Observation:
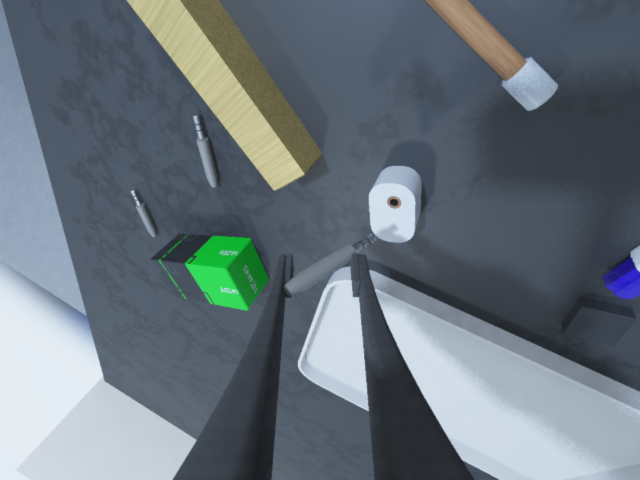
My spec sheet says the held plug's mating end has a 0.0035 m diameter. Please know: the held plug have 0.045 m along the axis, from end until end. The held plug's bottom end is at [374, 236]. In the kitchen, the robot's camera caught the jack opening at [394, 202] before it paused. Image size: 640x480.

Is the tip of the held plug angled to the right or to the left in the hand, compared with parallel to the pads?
right
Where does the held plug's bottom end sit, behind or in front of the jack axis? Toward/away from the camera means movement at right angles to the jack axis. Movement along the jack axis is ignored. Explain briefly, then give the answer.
Tip at [374, 236], jack at [394, 202]
Gap along the axis ≈ 22.7 mm
Pushed straight in, it lands at [386, 207]
Its miss has a component of 7.2 px away from the viewer
Scale that way ≈ 1.79 px/mm
Offset = 7.2 / 1.79 = 4.0 mm
Answer: behind
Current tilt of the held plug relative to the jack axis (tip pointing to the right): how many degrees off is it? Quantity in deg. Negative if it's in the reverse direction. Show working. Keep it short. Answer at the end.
Tip at [374, 236]
30 mm back along its center line: [320, 270]
If it were straight, that would be at [351, 287]
The difference has a component of 36.2 px to the left
At about 2.74 px/mm, that's 36.2 / 2.74 = 13.2 mm
Its back end leans asin(13.2 / 30) = 26° that way, so its tip points to the right
Answer: 26
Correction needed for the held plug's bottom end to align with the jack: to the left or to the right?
right
